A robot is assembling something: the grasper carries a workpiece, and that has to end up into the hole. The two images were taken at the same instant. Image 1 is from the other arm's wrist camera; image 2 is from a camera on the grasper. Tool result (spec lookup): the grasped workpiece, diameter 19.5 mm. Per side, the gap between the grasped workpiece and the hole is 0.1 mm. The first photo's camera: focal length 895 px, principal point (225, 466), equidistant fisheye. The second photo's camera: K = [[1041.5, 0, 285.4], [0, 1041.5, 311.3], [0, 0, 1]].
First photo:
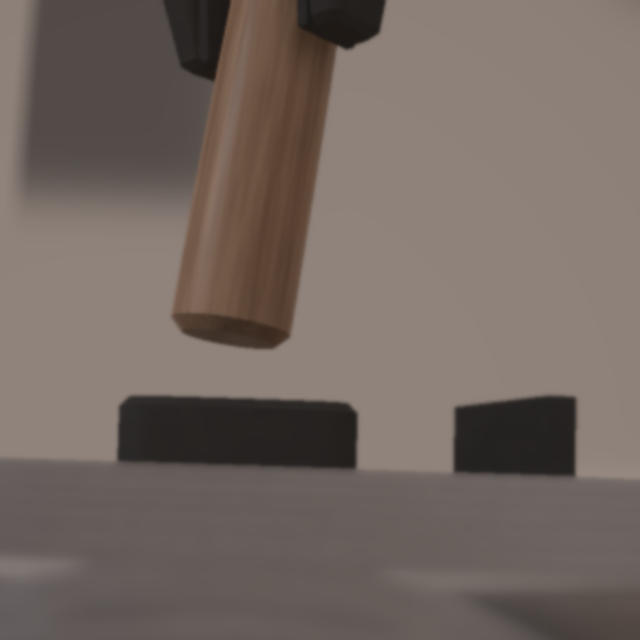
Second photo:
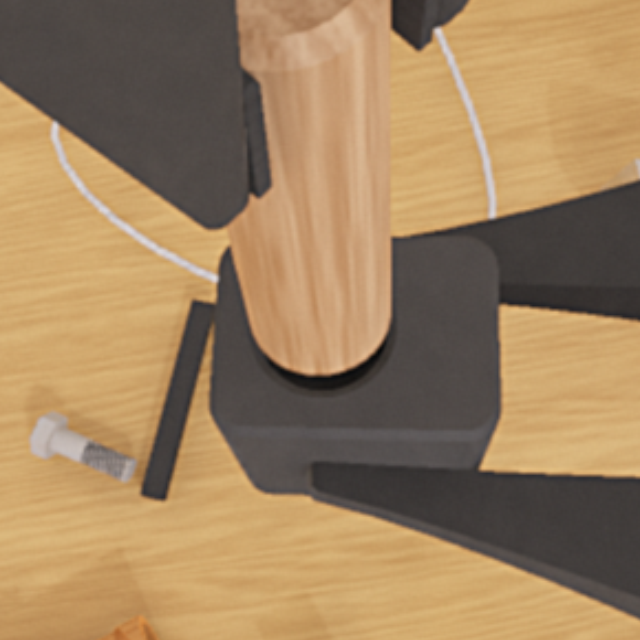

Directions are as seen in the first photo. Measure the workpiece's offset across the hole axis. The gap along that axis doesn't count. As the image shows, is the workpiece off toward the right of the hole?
No

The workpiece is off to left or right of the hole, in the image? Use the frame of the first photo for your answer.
Left

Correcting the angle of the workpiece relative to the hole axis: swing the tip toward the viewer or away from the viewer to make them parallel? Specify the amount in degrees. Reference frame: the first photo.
0°

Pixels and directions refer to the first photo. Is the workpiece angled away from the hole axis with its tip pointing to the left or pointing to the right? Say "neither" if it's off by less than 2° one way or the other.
left
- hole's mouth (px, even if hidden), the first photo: (243, 409)
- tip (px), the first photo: (228, 339)
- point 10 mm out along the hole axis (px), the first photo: (245, 346)
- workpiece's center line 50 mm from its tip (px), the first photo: (277, 58)
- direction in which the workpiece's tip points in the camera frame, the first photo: [-0.17, 0.99, 0.00]
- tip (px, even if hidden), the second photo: (320, 317)
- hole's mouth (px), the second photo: (322, 325)
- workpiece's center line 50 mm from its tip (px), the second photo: (290, 76)
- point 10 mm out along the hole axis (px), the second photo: (318, 301)
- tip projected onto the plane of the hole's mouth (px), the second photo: (324, 342)
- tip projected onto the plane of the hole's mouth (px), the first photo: (226, 408)
